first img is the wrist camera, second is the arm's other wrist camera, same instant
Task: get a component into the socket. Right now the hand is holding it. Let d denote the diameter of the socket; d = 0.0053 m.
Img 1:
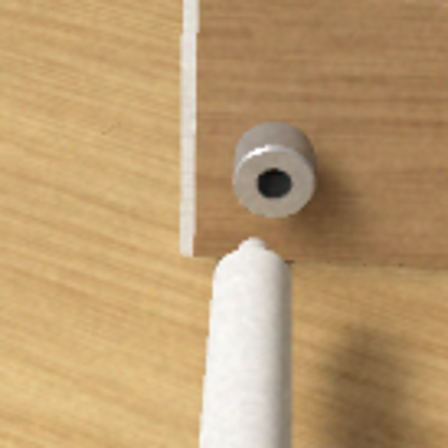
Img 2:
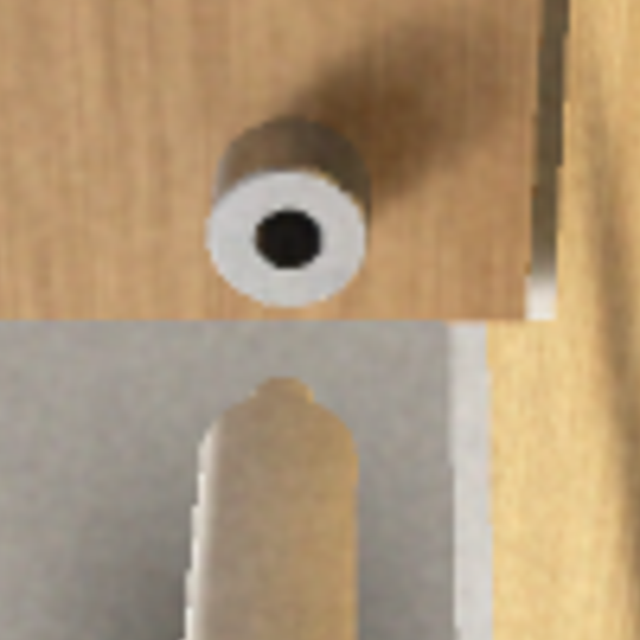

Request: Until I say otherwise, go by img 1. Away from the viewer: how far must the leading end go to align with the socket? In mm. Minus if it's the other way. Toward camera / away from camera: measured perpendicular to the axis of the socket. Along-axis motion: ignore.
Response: 0.0
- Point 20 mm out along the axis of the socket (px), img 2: [281, 376]
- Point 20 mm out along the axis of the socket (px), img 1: [272, 255]
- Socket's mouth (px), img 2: [289, 239]
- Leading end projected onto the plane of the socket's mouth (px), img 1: [257, 183]
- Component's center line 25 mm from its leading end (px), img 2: [271, 609]
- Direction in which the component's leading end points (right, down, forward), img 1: [0.03, -0.56, 0.83]
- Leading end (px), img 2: [282, 401]
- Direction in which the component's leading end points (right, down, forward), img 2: [0.03, -0.56, 0.83]
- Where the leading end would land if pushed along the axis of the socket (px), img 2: [289, 267]
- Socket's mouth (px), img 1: [274, 184]
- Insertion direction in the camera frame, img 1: [0.03, -0.56, 0.83]
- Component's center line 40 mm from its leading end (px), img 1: [246, 434]
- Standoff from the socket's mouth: 19.5 mm
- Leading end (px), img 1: [254, 252]

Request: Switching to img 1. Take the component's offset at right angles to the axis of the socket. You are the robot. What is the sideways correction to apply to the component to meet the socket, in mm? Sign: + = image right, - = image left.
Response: +2.6 mm

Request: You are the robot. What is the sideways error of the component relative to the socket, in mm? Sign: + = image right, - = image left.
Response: -2.6 mm
